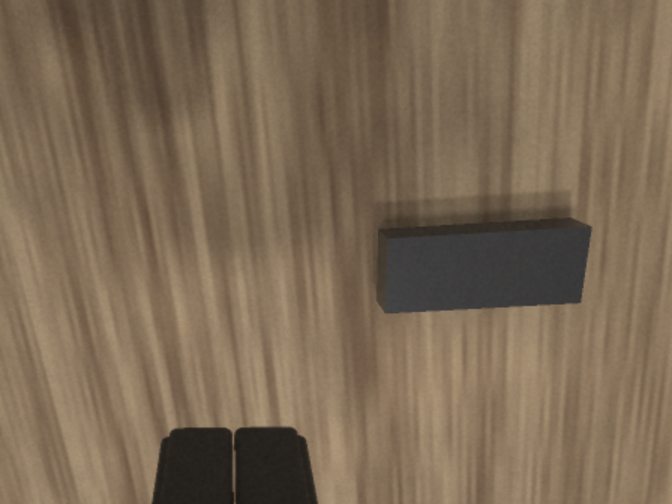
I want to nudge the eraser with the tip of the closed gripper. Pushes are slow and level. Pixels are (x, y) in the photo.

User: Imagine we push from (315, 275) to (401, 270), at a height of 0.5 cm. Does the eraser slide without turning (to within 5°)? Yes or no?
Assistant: Yes
